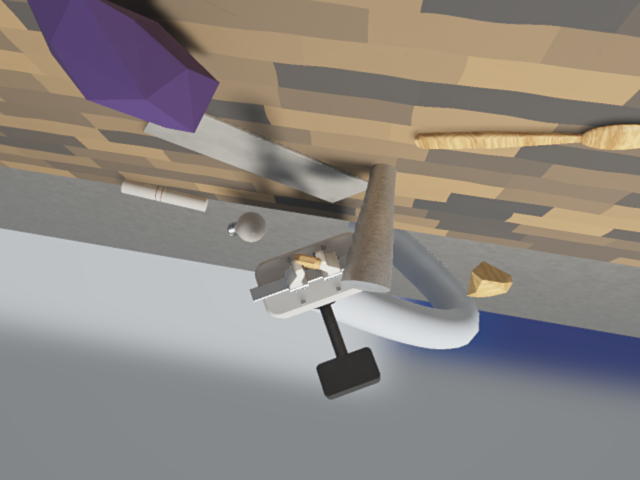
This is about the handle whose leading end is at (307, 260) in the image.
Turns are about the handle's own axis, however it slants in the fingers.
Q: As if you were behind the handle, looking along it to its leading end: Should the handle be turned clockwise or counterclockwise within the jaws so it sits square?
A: clockwise

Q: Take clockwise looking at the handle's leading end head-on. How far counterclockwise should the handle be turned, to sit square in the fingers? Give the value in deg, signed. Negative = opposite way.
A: 32

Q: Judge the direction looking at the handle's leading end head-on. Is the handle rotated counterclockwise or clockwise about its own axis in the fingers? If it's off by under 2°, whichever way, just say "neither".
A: clockwise
